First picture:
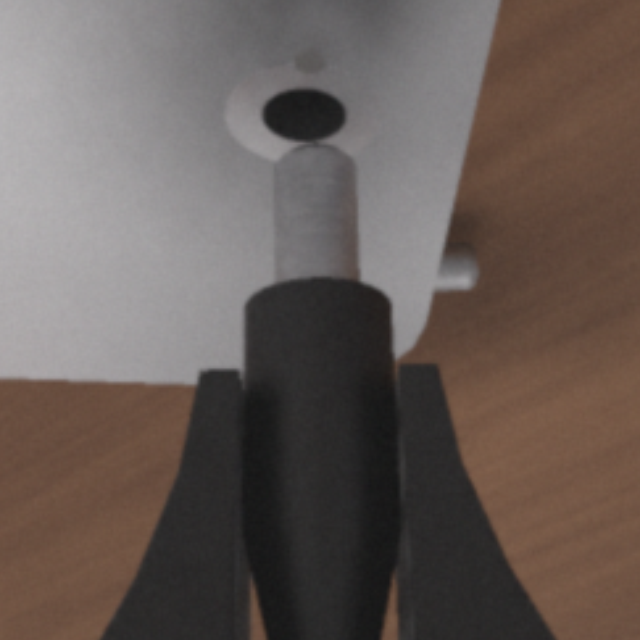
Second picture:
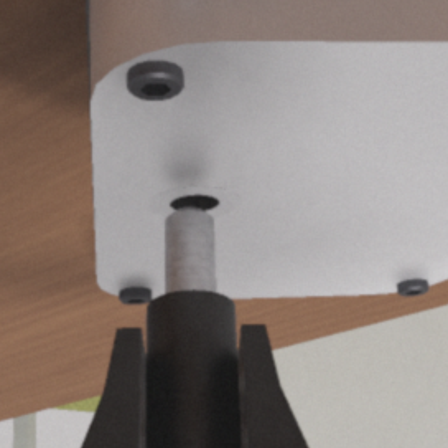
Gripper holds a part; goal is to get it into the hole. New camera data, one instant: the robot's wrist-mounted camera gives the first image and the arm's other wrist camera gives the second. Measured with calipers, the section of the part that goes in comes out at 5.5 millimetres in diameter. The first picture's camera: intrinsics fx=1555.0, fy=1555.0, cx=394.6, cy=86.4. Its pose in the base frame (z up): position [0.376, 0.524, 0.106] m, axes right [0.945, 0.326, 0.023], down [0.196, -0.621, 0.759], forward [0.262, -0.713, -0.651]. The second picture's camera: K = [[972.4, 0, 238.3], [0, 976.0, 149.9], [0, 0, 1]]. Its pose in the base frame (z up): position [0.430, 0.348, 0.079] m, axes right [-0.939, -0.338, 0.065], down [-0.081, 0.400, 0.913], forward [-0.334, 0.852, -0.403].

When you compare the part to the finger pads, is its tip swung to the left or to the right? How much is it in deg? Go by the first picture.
0 degrees

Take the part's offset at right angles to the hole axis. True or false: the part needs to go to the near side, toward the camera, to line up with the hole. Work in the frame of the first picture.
True

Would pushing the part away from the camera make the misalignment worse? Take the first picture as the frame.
Yes

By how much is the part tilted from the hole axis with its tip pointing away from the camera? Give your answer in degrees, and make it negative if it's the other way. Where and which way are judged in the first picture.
-8

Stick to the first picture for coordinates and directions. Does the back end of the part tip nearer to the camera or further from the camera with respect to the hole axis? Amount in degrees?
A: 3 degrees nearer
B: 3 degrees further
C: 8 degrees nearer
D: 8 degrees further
D

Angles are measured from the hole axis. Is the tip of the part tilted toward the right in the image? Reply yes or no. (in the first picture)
no

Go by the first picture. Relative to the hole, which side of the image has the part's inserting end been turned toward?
Left

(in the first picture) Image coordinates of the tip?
[315, 157]

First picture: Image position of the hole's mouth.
[304, 115]

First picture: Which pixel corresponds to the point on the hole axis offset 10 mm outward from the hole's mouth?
[301, 238]

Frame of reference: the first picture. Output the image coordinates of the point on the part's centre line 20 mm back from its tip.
[320, 447]

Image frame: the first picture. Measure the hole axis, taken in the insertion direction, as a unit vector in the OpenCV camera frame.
[-0.02, -0.76, 0.65]

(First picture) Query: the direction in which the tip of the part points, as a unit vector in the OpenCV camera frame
[-0.04, -0.85, 0.53]

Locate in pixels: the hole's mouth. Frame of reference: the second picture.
[194, 203]

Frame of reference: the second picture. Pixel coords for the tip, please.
[189, 215]

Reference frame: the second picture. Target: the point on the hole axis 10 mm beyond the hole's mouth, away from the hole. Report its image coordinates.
[199, 289]

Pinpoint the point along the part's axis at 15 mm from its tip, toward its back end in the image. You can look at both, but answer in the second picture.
[191, 344]

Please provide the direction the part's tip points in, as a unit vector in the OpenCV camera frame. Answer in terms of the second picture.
[-0.04, -0.85, 0.53]

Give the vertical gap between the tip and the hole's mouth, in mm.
2.1 mm

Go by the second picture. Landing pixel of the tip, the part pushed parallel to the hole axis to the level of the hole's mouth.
[188, 197]

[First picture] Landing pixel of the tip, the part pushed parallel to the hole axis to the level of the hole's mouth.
[315, 132]

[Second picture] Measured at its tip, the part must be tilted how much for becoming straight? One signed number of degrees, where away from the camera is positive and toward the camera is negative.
-8°
